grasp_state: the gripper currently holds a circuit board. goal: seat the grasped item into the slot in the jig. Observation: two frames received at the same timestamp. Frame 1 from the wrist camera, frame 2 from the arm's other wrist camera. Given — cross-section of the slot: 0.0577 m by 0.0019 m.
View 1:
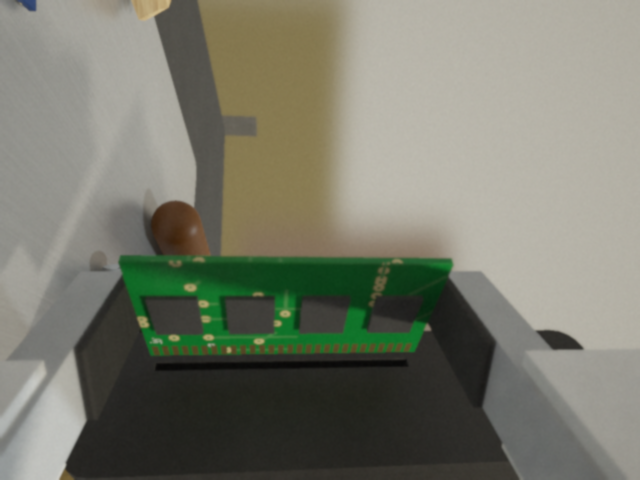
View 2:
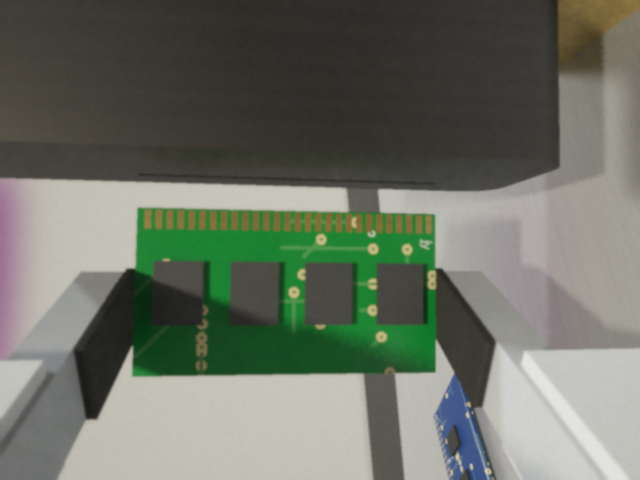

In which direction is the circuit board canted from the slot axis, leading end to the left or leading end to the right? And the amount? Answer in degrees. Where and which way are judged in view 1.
0 degrees
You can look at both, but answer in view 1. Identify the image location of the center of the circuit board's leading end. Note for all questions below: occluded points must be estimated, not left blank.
(286, 350)
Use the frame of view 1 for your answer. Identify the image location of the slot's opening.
(285, 364)
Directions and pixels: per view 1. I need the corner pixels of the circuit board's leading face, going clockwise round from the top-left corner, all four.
(156, 349), (409, 346), (410, 352), (155, 355)
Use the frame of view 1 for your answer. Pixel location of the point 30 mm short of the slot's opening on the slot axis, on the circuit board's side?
(290, 284)
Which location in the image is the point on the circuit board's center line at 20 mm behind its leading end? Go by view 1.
(290, 297)
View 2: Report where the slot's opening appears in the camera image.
(292, 179)
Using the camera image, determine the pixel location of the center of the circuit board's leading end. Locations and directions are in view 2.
(290, 211)
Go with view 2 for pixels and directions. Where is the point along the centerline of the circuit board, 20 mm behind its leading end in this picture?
(289, 314)
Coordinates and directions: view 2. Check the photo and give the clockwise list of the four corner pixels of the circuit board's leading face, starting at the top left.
(141, 207), (431, 213), (428, 214), (144, 208)
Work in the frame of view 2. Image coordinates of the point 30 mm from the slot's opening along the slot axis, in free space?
(289, 334)
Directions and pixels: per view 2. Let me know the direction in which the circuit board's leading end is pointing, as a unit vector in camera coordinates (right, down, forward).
[0.01, -1.00, 0.06]
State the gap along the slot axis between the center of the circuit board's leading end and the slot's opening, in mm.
6
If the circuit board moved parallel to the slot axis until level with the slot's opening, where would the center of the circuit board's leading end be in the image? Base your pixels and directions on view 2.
(291, 179)
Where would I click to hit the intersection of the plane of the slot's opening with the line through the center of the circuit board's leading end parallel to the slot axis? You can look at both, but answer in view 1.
(285, 364)
